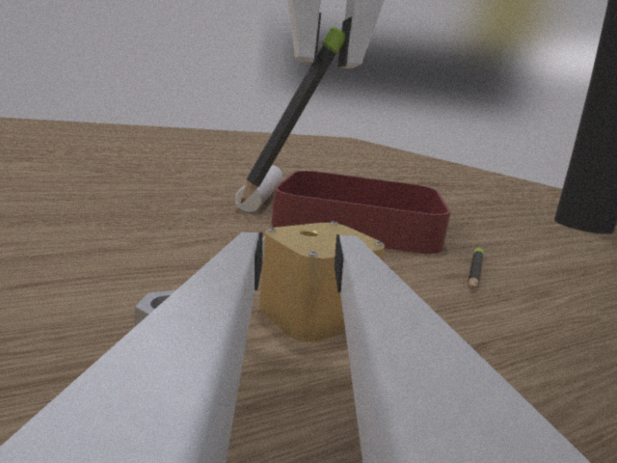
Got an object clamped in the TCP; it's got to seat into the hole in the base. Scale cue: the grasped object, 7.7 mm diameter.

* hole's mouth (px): (309,232)
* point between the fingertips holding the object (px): (327,64)
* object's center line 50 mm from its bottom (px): (295,107)
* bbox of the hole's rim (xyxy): [299, 230, 318, 235]
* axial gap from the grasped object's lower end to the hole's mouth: 19.2 mm
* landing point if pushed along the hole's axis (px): (238,242)
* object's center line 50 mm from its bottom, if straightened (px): (248,91)

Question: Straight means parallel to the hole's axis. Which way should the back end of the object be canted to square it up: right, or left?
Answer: It should be canted left.

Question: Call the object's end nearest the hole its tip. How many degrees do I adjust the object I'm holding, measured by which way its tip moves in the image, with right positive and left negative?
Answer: 25°

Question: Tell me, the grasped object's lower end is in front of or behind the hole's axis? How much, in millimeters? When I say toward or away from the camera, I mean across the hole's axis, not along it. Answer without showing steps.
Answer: in front, 24.4 mm

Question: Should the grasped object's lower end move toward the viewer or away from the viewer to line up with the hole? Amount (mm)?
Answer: away, 24.4 mm

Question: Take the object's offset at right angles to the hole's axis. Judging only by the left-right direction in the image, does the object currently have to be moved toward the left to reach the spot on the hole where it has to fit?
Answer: No

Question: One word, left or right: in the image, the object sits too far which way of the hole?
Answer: left
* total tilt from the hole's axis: 25 degrees
